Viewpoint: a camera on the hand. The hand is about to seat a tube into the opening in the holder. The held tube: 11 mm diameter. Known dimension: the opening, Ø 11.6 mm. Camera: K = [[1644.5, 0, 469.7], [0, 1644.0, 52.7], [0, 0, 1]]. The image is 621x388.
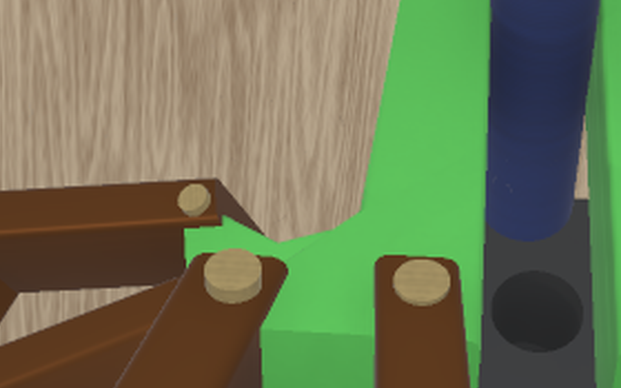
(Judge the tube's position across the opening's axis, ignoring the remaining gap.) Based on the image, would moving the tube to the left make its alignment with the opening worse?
Yes
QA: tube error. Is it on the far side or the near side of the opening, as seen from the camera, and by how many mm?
Far side, 3.7 mm
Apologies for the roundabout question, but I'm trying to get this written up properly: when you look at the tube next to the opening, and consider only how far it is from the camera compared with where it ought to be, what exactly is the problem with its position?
It's too far from the camera
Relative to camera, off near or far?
Far
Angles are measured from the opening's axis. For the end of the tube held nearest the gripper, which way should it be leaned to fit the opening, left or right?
right
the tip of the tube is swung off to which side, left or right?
right
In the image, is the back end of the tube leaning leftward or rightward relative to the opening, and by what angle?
Leftward, 2°
